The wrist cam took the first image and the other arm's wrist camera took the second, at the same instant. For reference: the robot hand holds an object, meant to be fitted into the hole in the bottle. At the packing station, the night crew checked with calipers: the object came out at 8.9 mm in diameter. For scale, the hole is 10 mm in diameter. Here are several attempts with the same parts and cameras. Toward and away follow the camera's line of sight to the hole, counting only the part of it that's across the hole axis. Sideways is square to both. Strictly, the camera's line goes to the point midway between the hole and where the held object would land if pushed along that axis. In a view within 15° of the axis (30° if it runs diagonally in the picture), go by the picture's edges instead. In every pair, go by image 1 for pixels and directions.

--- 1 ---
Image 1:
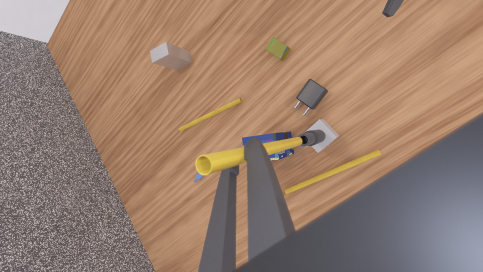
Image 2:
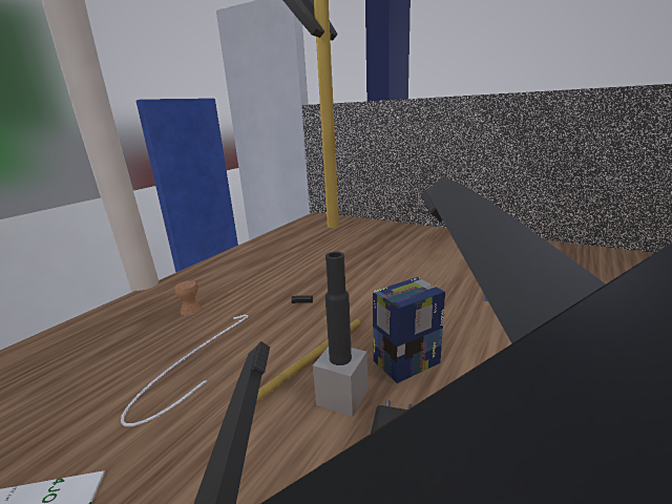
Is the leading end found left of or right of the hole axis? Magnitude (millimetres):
0 mm
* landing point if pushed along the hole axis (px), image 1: (303, 139)
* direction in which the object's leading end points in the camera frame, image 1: [0.46, -0.04, 0.89]

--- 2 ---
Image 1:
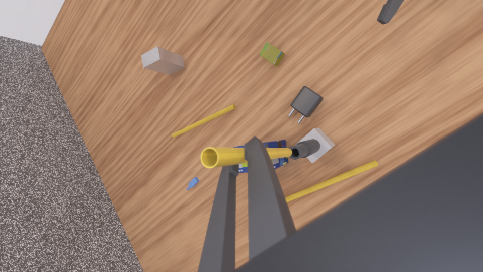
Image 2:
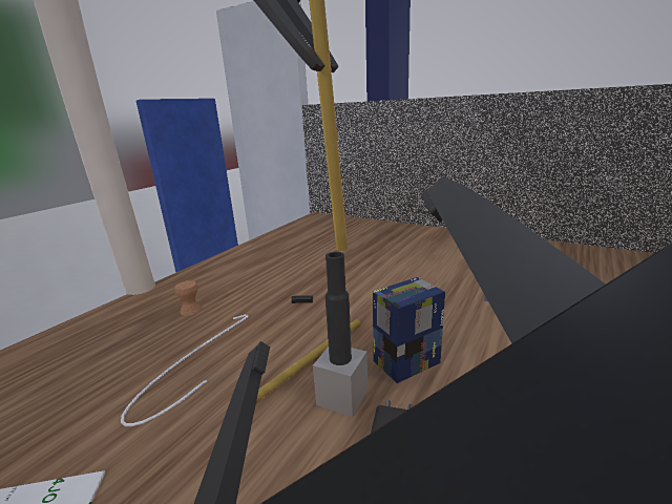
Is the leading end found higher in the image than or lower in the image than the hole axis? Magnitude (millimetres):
3 mm higher
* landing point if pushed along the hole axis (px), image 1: (289, 151)
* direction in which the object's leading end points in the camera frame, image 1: [0.38, 0.05, 0.92]

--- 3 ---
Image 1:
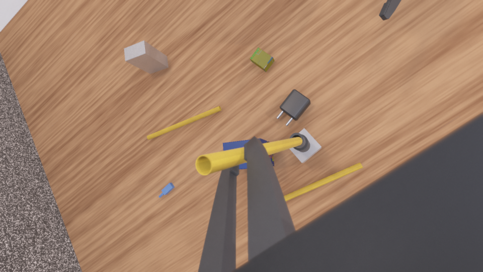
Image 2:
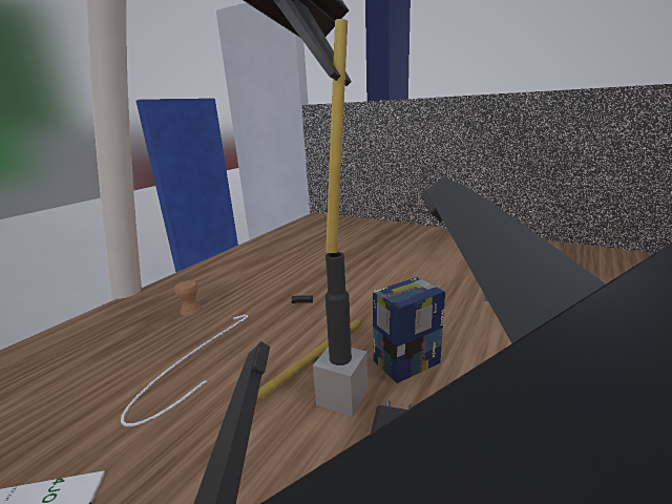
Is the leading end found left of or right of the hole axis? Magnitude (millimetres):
2 mm right
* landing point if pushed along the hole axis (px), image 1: (298, 141)
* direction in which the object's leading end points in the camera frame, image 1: [0.46, -0.04, 0.89]

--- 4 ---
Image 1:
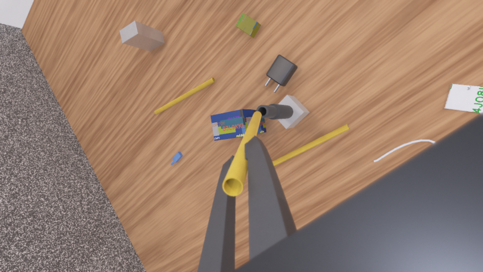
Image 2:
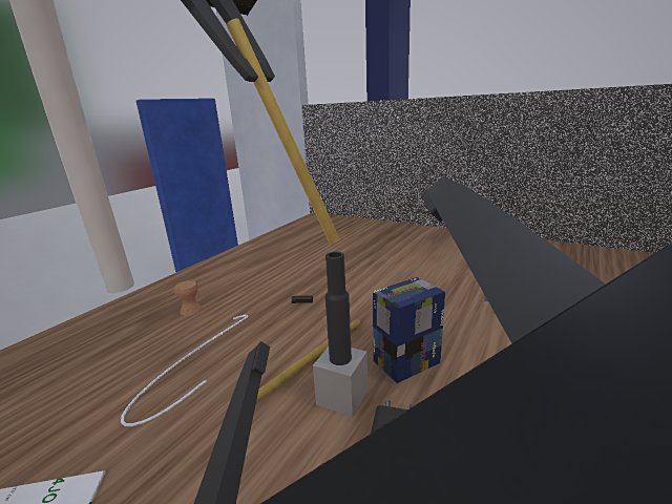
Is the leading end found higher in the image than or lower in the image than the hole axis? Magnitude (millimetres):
4 mm lower
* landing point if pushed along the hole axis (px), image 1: (260, 115)
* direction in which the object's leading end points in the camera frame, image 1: [0.13, -0.27, 0.95]

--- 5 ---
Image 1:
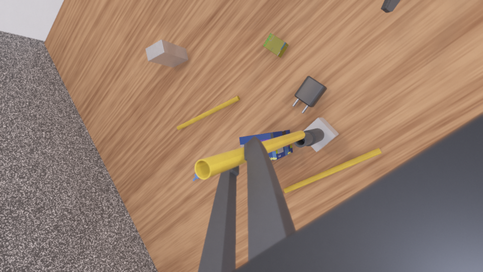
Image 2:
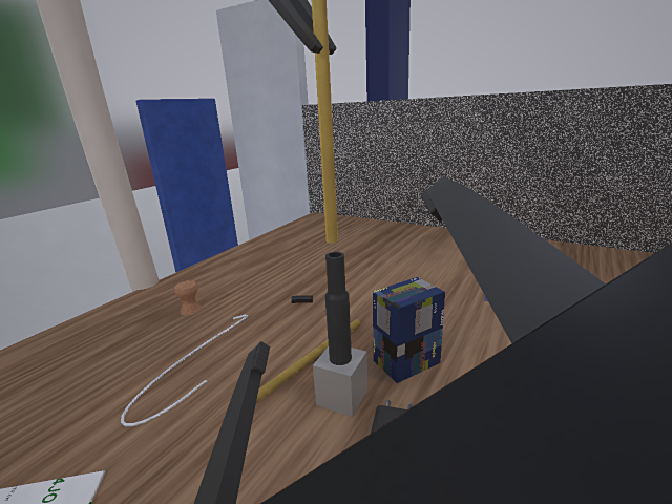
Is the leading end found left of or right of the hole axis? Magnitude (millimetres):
4 mm right
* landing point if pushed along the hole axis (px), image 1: (304, 133)
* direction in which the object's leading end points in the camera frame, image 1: [0.48, -0.09, 0.87]

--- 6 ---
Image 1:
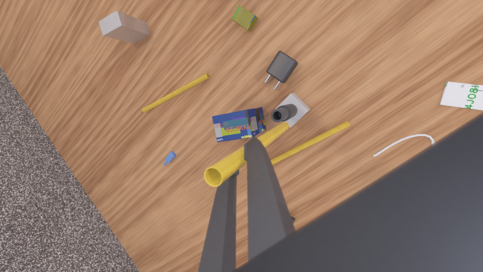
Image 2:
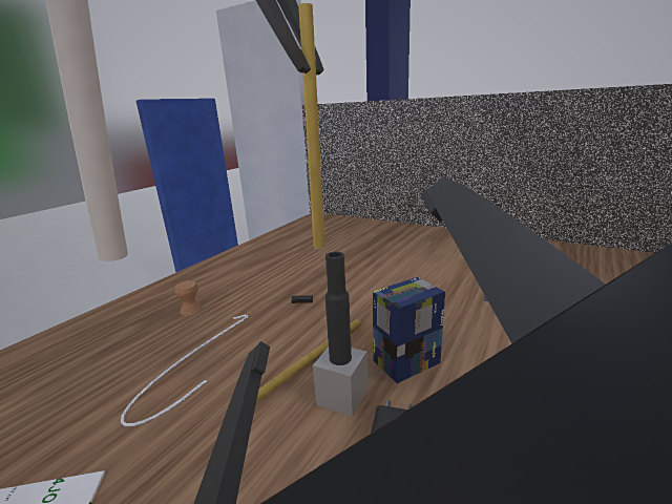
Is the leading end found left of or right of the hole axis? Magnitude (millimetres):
9 mm right
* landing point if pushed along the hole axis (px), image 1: (285, 125)
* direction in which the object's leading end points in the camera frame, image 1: [0.36, -0.17, 0.92]
